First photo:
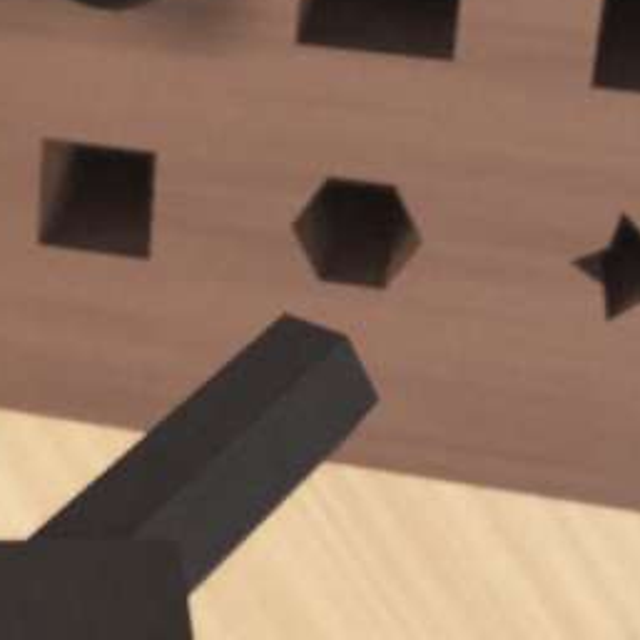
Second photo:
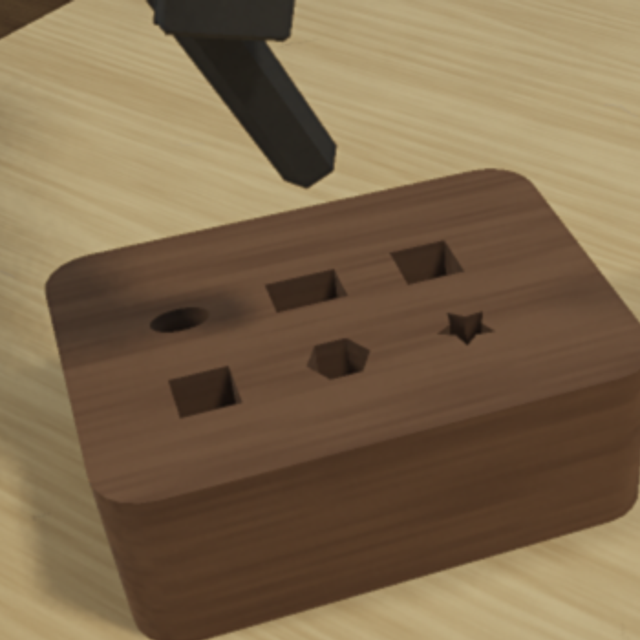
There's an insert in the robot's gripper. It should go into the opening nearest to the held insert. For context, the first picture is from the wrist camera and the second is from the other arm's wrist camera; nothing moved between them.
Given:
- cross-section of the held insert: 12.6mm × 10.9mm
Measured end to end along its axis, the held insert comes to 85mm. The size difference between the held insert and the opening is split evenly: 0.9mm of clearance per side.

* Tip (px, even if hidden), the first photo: (319,372)
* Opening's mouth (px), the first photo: (356,233)
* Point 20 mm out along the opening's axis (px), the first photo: (338,309)
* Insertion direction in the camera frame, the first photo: [0.26, -0.28, 0.92]
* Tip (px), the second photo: (311,164)
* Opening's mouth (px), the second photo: (338,358)
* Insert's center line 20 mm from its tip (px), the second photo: (262,97)
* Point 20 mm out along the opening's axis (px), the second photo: (329,282)
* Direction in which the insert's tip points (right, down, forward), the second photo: [0.36, 0.41, 0.84]
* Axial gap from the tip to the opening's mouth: 44.5 mm
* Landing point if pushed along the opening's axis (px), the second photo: (333,344)
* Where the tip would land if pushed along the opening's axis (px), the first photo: (363,190)
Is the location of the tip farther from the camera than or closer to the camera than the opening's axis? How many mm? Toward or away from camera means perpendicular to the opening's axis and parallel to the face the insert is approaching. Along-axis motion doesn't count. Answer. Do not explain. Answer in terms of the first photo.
5.2 mm closer
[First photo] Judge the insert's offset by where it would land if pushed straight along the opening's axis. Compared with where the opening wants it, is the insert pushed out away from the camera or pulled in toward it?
Pulled in
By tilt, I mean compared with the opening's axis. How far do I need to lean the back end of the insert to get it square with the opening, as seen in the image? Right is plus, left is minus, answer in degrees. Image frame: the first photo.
23°
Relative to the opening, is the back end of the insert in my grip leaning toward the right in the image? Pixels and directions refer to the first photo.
No
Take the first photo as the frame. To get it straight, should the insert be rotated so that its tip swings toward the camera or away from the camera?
Away from the camera
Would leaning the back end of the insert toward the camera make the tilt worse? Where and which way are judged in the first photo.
No
